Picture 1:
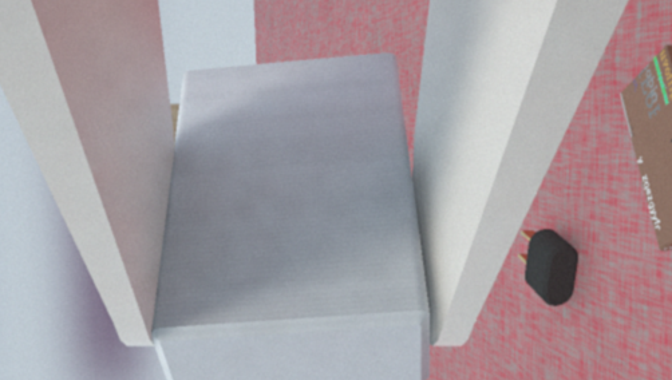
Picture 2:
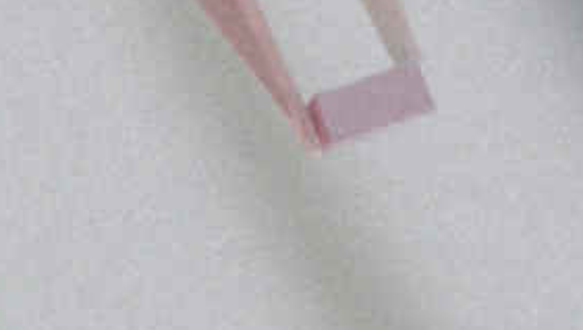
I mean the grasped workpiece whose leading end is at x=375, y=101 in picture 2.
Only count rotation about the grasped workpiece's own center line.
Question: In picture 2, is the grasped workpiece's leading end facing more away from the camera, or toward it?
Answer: Toward
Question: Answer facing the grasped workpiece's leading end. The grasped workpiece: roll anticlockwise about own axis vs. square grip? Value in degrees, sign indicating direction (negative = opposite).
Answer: -6
